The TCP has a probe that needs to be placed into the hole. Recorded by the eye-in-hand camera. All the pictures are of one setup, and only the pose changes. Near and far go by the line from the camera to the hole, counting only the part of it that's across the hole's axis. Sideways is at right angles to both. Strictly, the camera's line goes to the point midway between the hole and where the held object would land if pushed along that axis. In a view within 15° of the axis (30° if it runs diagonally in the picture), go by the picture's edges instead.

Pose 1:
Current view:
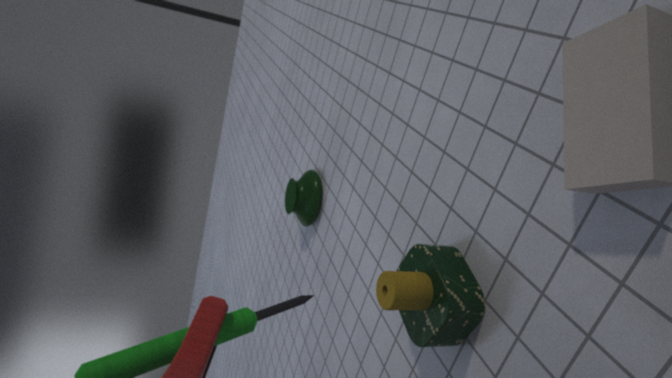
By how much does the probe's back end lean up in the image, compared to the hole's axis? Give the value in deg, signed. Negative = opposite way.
-18
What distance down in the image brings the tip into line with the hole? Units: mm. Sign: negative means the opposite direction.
-2.1
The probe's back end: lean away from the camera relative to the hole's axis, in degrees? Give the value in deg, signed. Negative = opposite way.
-10
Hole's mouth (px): (384, 290)

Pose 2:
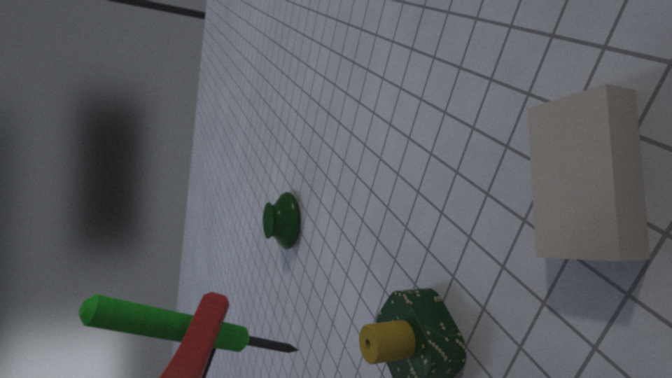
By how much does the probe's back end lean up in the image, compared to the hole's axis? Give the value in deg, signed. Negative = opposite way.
13
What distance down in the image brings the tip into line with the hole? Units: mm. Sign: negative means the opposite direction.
1.3
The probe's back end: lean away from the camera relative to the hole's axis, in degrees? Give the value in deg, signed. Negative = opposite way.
-23
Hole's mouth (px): (367, 344)
